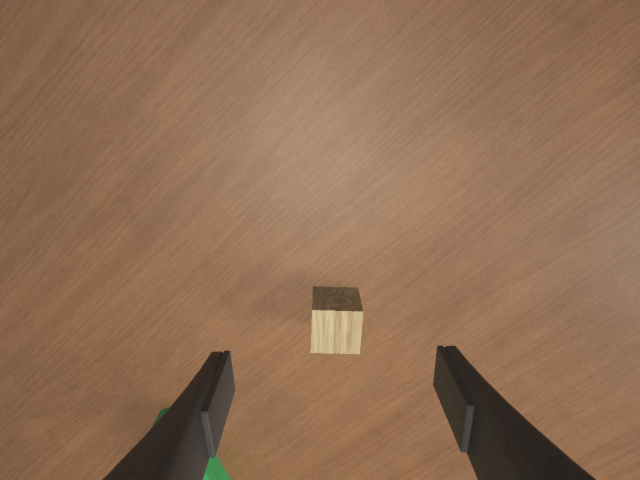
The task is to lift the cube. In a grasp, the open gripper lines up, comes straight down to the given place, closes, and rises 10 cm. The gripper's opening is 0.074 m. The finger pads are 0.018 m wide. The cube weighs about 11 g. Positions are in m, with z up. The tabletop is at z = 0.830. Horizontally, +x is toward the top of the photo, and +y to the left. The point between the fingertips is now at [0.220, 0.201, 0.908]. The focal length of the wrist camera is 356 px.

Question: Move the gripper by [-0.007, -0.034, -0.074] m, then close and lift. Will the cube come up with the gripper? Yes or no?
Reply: No
